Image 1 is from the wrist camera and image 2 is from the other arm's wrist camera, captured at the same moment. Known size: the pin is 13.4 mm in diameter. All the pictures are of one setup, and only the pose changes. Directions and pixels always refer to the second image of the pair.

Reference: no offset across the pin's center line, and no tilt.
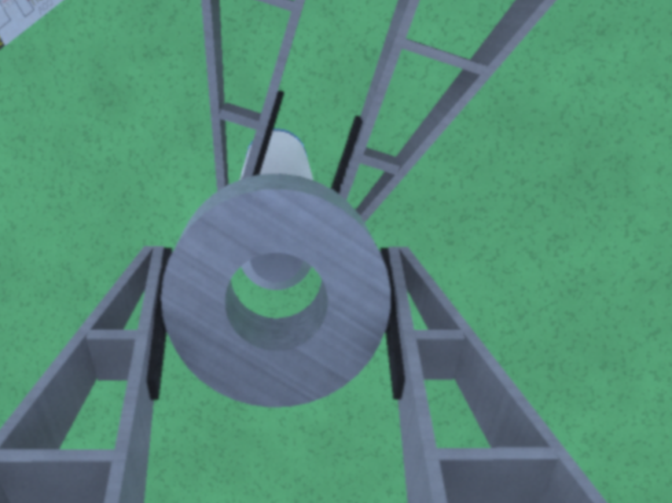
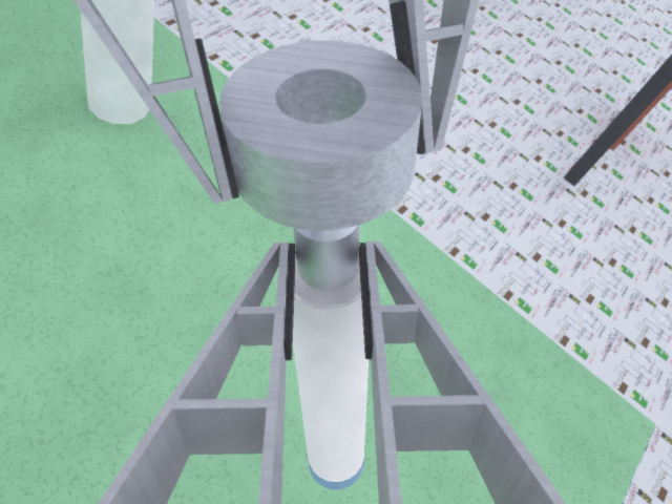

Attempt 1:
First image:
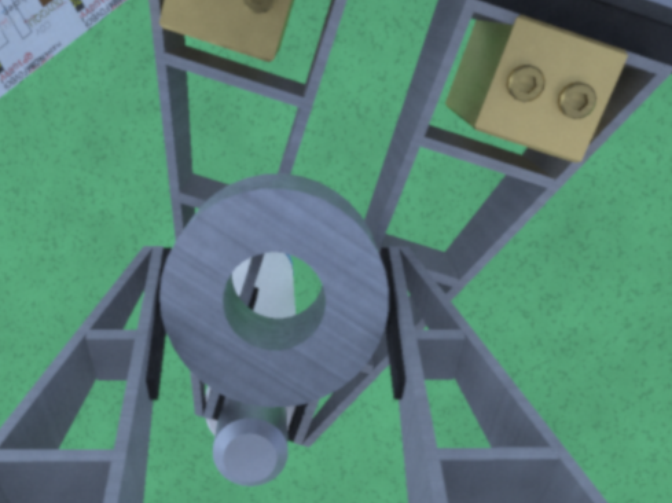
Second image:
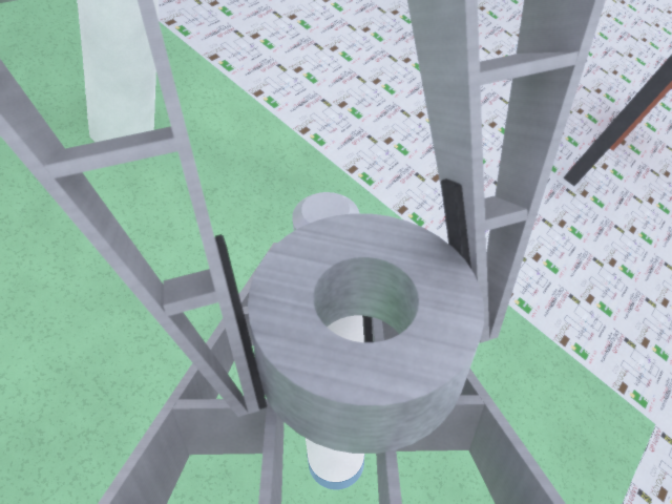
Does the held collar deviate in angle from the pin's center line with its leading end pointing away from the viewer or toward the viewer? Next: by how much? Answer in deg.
Toward, 1 deg

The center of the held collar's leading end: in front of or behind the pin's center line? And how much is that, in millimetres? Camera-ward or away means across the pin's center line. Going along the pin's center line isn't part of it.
In front, 33.7 mm
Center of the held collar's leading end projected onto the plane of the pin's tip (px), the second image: [360, 359]

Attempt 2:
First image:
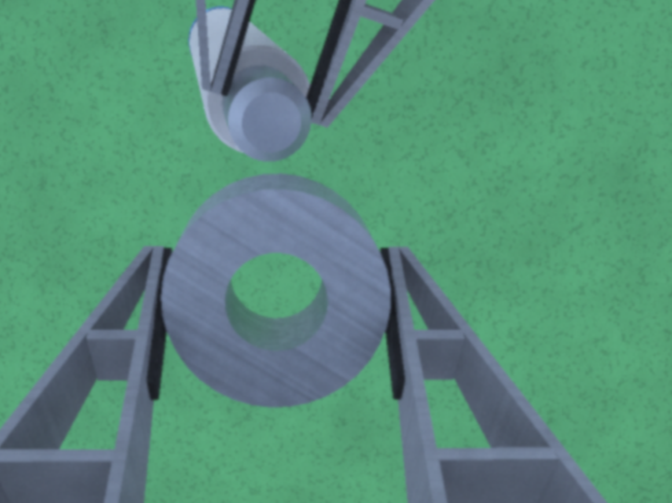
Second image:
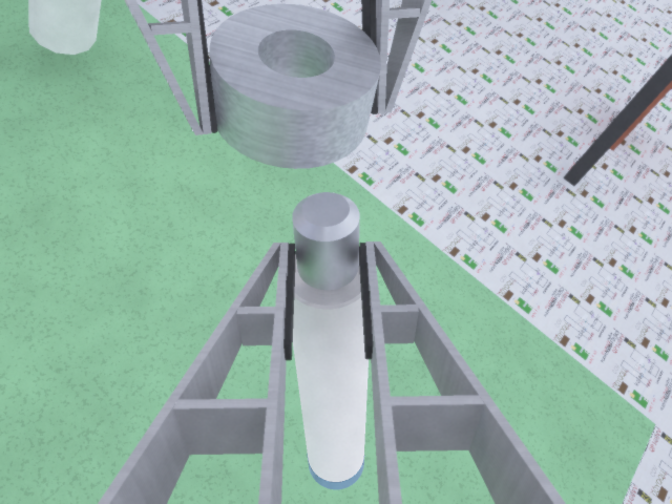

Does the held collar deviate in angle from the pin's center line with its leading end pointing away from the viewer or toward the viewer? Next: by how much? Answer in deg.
Away, 4 deg

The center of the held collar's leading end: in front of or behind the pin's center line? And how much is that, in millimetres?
Behind, 22.5 mm
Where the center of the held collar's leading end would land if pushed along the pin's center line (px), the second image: [293, 137]

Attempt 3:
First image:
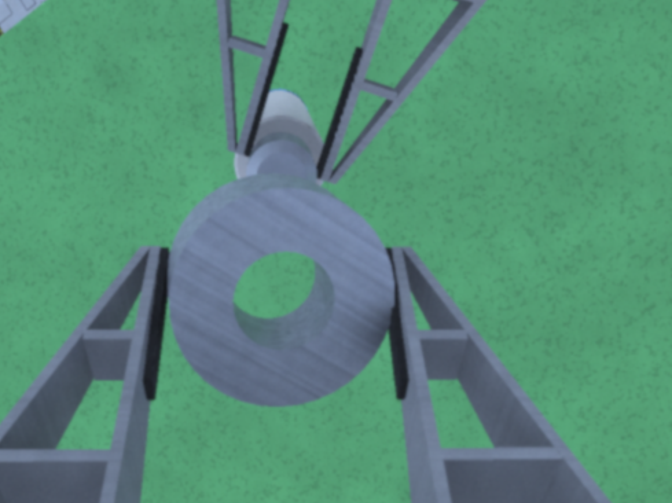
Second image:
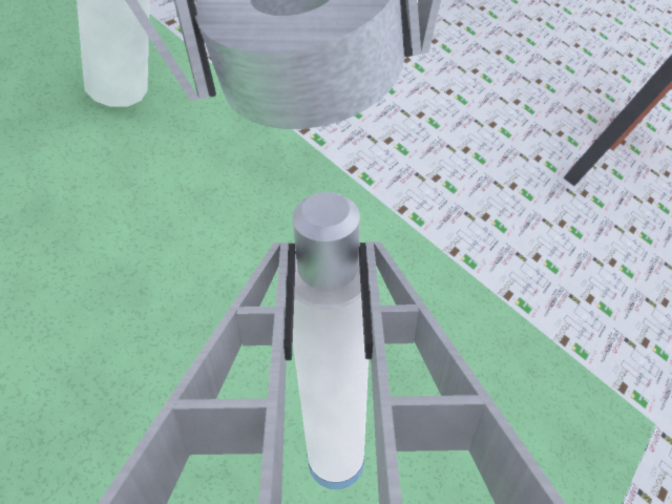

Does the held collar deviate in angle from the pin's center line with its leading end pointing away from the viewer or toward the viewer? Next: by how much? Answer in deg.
Away, 3 deg

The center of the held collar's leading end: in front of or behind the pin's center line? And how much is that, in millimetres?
Behind, 12.1 mm
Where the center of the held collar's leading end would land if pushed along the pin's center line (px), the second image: [317, 167]
